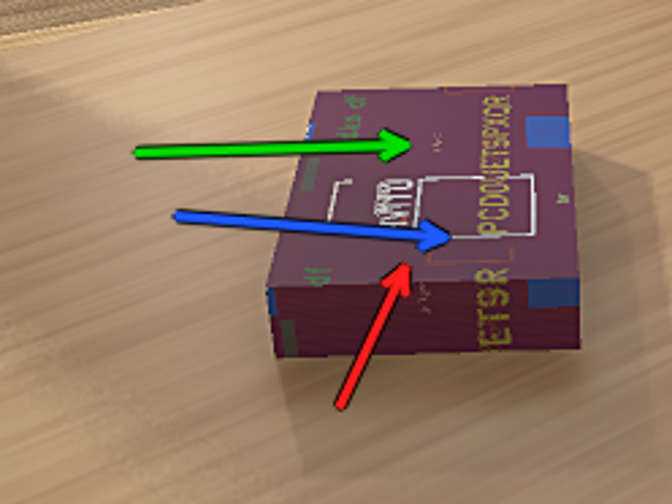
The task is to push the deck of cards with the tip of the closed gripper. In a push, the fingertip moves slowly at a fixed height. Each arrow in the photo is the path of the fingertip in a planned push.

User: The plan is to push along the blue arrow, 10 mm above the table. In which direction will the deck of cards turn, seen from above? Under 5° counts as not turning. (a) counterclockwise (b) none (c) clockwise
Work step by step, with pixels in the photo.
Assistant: The push goes from (178, 216) to (444, 237).
In the photo, it goes mostly right.
The center of mass is at (435, 207).
The push's line passes below the center of mass.
Pushing right, below the center of mass, turns it counterclockwise.
Answer: a
